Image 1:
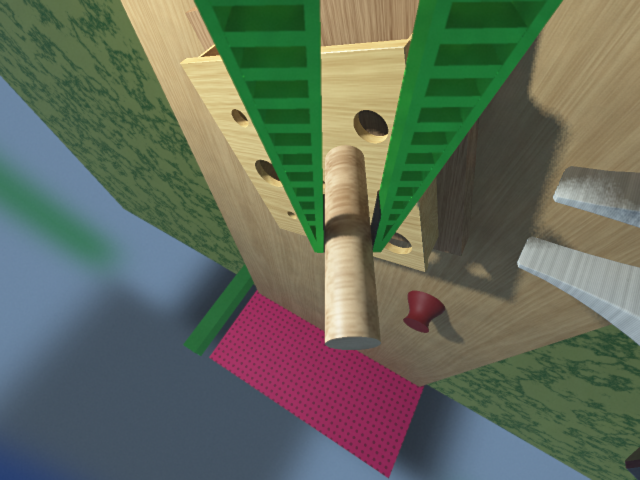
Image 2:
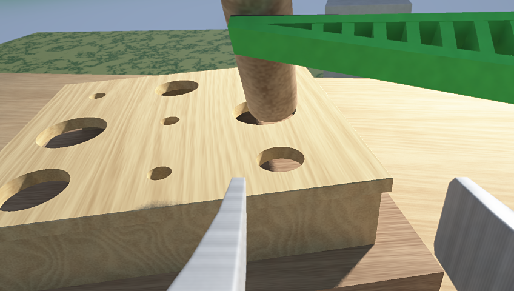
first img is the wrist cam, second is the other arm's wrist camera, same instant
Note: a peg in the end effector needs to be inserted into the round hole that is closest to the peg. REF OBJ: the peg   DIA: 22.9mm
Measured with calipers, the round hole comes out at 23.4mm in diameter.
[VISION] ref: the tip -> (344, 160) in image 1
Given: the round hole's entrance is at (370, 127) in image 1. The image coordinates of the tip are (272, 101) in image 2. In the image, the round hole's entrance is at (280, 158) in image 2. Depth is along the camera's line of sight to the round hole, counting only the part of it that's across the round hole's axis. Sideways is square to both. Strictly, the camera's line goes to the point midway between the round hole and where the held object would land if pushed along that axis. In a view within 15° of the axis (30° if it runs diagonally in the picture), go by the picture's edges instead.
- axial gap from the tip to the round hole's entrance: 29.0 mm
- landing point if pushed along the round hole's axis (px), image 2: (274, 155)
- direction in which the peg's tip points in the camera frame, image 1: [0.01, -0.85, 0.52]
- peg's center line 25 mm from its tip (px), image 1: (346, 193)
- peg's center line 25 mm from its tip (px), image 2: (266, 62)
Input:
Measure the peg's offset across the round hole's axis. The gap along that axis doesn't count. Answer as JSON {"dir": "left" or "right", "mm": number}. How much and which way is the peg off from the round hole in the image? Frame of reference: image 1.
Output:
{"dir": "left", "mm": 1.0}
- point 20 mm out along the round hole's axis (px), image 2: (278, 121)
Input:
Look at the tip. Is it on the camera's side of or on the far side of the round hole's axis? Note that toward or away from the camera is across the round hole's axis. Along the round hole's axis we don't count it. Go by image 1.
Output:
far side
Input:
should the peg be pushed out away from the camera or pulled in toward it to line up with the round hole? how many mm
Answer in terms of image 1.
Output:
pulled in toward the camera, 3.6 mm
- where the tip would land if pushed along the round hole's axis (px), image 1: (366, 130)
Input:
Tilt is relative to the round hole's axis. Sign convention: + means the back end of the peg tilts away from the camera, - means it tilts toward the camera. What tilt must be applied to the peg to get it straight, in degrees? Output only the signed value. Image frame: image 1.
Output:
+14
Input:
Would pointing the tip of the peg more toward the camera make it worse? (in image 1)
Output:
No
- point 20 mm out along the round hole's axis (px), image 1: (355, 148)
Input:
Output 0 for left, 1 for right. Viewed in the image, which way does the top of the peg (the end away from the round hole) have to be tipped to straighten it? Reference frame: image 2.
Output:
1
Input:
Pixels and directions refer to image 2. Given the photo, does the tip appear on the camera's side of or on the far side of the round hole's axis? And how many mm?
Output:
2.7 mm to the far side
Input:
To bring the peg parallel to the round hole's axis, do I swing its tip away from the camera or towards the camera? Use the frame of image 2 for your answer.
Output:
towards
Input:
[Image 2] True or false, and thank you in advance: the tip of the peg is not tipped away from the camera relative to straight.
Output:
False
